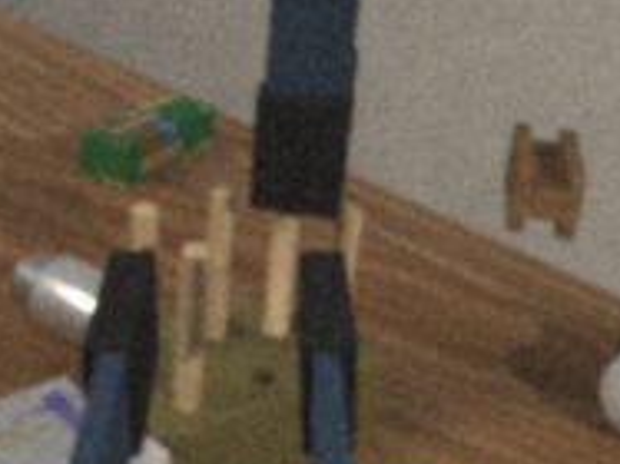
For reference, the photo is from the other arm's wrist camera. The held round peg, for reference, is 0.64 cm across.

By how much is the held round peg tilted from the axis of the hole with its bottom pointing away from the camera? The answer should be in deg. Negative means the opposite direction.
-18
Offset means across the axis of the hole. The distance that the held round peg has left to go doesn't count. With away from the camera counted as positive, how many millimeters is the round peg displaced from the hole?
7 mm
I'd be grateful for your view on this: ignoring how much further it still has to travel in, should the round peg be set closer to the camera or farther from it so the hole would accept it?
closer
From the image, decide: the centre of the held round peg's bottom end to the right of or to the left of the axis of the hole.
right
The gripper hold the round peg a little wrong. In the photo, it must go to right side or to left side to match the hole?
Left side
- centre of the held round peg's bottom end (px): [274, 335]
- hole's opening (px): [263, 375]
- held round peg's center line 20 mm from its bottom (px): [283, 257]
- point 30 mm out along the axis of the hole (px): [273, 270]
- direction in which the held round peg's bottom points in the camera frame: [-0.11, 0.99, 0.07]
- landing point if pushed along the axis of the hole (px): [271, 361]
